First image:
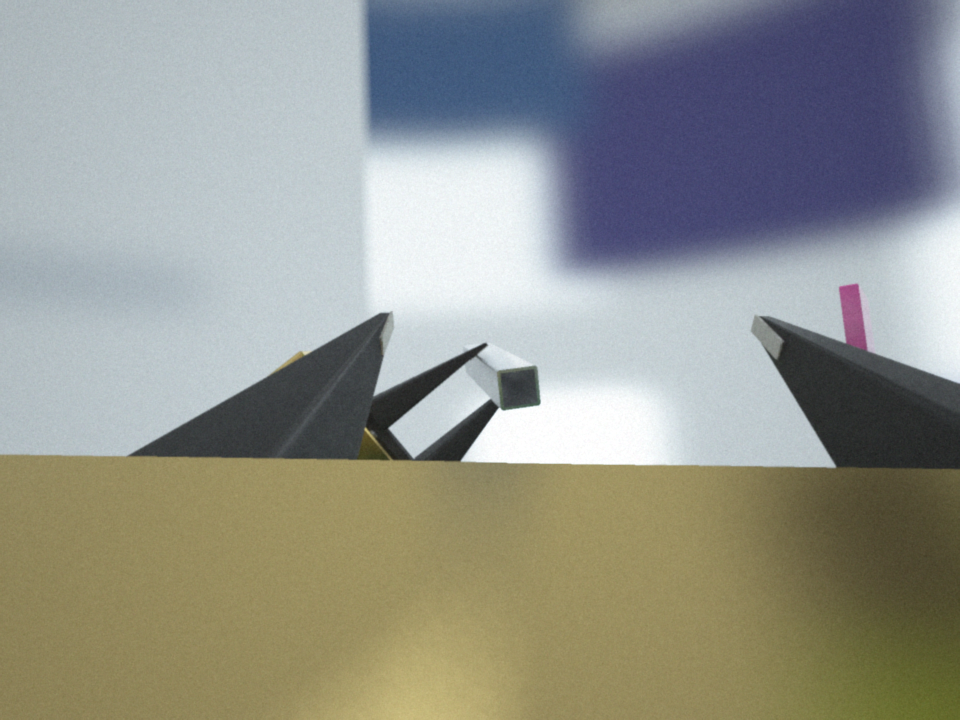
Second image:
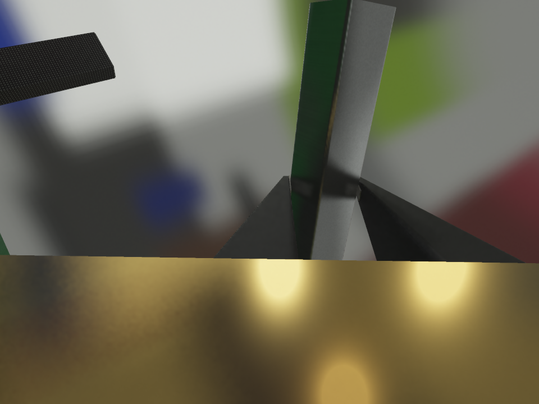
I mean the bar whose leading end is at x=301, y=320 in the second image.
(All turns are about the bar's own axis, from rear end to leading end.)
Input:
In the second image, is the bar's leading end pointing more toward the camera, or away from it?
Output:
Away

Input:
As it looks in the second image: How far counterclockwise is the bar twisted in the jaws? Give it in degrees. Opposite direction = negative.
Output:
32
